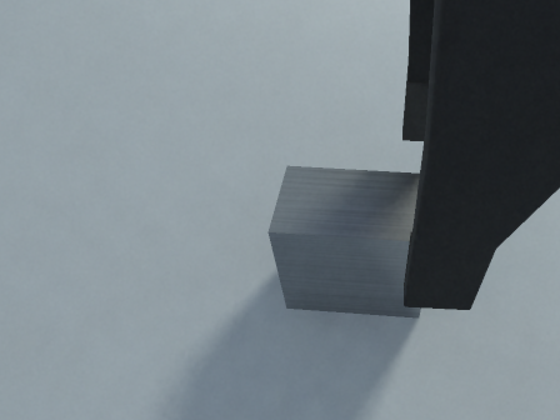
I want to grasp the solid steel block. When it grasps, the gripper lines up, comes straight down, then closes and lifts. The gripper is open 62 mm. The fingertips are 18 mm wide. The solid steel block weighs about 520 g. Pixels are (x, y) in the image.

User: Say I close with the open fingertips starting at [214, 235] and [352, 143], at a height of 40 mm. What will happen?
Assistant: It slips out as the fingers close.
